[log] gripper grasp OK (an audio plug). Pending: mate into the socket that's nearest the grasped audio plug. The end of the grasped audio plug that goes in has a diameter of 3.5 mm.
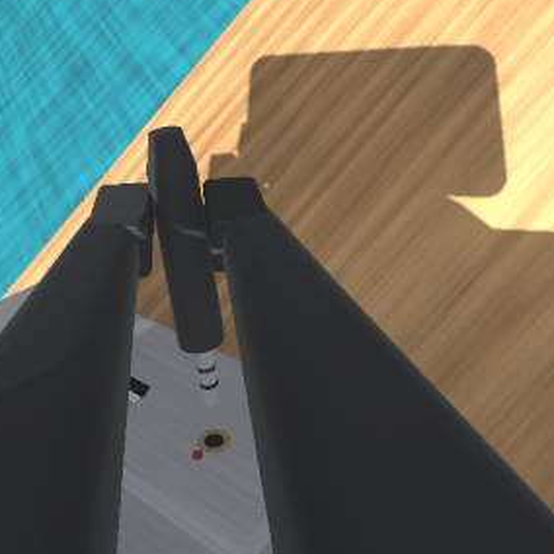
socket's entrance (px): (214, 440)
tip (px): (212, 402)
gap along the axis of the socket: 6.5 mm
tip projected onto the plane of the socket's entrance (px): (213, 431)

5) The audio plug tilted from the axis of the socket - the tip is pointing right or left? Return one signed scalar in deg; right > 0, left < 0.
7

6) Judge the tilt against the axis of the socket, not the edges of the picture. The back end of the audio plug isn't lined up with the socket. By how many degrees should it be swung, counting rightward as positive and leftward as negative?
+7°

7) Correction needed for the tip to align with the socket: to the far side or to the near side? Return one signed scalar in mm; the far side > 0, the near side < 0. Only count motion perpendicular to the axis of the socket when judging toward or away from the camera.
-2.4

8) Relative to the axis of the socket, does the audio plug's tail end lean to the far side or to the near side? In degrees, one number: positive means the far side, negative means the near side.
-1
